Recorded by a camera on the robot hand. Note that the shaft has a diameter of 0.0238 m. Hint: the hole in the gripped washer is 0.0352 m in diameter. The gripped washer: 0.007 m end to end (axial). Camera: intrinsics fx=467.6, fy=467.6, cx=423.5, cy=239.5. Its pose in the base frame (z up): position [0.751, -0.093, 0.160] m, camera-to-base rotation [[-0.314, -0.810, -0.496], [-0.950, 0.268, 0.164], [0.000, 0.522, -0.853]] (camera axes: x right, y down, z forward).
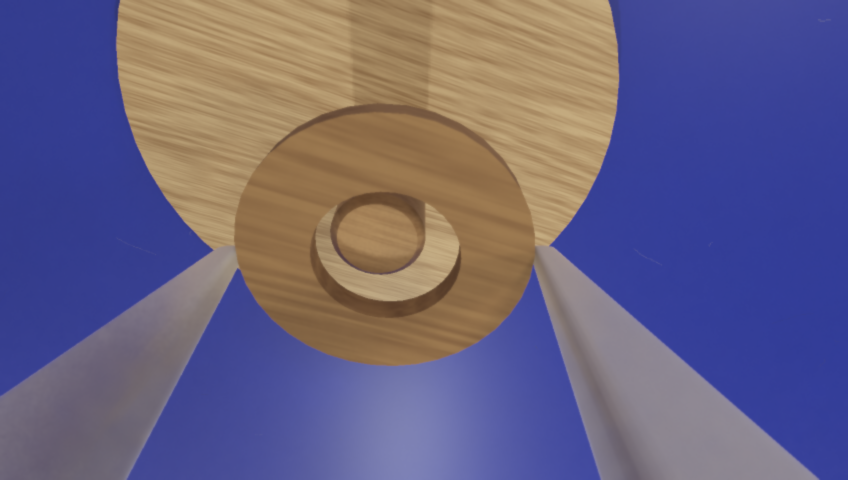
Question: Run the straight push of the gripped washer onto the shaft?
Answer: Yes. It's lined up and straight, so guide it straight on.
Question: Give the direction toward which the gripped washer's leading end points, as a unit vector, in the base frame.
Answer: [0.00, 0.00, -1.00]
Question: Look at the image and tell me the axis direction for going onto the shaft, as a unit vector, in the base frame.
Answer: [0.00, 0.00, -1.00]
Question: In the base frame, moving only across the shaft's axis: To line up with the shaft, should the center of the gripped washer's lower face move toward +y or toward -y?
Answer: +y
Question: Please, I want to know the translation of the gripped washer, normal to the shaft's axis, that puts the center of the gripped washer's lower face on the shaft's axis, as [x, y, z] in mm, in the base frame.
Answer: [1.4, 2.3, 0.0]
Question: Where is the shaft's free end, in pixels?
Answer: (377, 240)
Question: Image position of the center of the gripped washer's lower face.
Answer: (387, 244)
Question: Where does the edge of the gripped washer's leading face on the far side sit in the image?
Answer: (372, 346)
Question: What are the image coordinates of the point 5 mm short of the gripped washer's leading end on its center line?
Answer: (386, 256)
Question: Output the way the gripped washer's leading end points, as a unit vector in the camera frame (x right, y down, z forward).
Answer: [0.00, -0.52, 0.85]
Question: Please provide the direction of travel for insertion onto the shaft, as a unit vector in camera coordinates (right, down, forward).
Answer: [0.00, -0.52, 0.85]
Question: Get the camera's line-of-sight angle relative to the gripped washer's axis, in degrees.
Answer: 32.3 deg
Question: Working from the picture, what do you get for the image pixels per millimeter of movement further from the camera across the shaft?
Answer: 3.4
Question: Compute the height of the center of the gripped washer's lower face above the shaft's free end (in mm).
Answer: 1.1 mm
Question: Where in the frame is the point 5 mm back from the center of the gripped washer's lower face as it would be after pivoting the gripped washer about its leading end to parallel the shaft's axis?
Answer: (386, 256)
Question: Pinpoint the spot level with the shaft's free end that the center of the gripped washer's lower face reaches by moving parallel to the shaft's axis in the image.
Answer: (388, 242)
